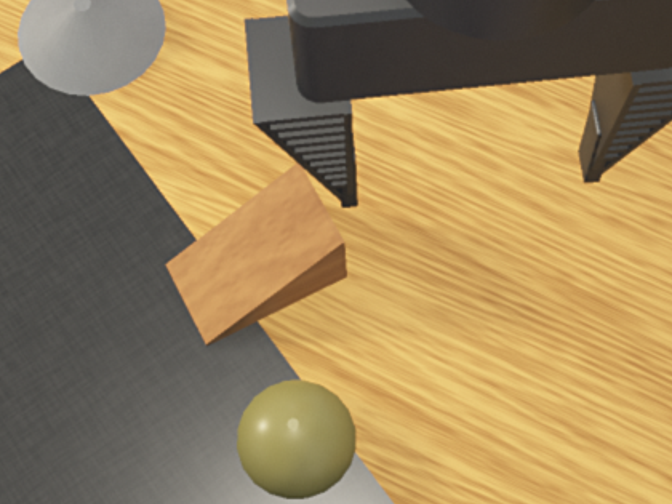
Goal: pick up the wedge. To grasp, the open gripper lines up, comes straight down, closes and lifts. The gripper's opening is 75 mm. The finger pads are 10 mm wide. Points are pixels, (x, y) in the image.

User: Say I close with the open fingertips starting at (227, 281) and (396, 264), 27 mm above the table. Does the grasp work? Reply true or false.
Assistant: false
